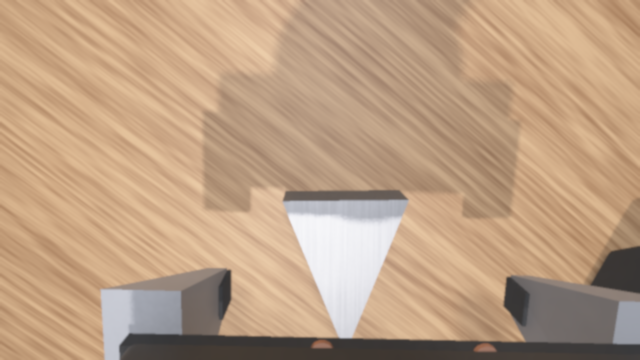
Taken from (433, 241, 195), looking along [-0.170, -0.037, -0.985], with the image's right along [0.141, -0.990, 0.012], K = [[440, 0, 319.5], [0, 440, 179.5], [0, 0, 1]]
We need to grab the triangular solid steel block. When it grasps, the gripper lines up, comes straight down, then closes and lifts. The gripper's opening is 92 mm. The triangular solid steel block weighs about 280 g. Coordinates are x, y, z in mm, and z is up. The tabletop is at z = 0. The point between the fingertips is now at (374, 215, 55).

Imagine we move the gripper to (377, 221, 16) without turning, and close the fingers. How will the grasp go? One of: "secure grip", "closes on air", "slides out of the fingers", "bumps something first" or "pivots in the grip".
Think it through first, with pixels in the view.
Open fingertips: (234, 239) and (452, 245)
Their height above the table: 16 mm
Way in: clear.
The fingers overlap it by 5 mm from their tips.
Width at the pads: 40 mm
Once gripped, the pads press on it about 20° from head-on.
Weight: about 280 g
Center of mass: (343, 245), 3 mm horizontally from the middle of where it's gripped
The pads can hold that.
Answer: secure grip
